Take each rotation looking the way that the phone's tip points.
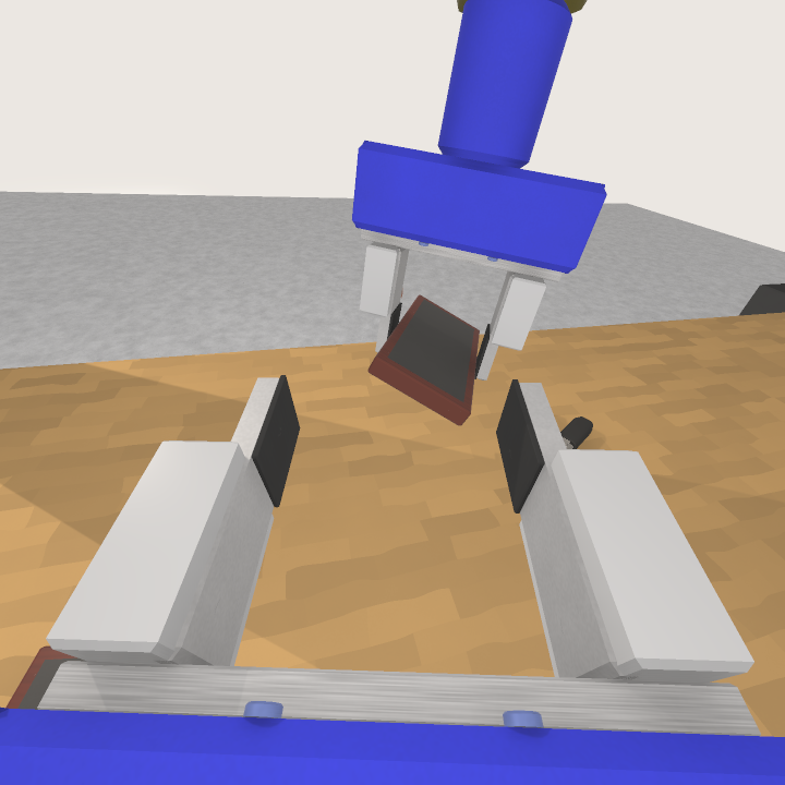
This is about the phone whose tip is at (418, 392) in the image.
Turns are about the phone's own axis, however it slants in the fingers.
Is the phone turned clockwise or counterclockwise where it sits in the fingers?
counterclockwise

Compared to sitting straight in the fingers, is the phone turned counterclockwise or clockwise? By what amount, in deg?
counterclockwise, 18°
